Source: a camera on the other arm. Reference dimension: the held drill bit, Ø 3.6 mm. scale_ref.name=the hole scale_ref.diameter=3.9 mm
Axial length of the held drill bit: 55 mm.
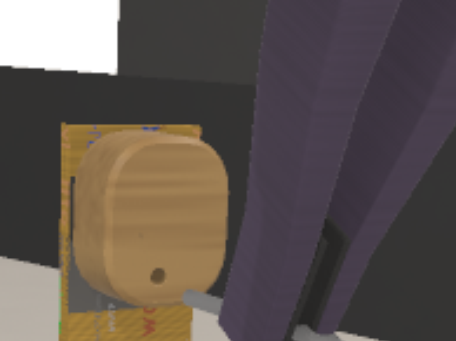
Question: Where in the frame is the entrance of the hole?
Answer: [158, 277]
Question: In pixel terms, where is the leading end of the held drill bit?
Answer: [188, 297]
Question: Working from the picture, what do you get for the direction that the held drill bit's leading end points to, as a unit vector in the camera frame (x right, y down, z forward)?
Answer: [-0.56, -0.29, 0.78]
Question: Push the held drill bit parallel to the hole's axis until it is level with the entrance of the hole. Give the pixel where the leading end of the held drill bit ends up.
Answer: [158, 286]
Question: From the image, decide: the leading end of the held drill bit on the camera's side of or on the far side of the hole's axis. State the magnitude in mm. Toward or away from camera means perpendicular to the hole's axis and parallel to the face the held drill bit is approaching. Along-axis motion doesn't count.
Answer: Far side, 0.8 mm
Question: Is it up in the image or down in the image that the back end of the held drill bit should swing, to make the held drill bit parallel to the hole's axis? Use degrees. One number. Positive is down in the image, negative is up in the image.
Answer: 1
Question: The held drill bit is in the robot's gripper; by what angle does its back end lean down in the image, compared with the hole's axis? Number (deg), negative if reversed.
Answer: -1
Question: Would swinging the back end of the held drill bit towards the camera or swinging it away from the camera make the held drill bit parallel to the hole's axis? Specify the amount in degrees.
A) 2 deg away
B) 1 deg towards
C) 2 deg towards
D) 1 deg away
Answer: C
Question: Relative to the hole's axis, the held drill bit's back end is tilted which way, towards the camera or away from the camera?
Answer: Away
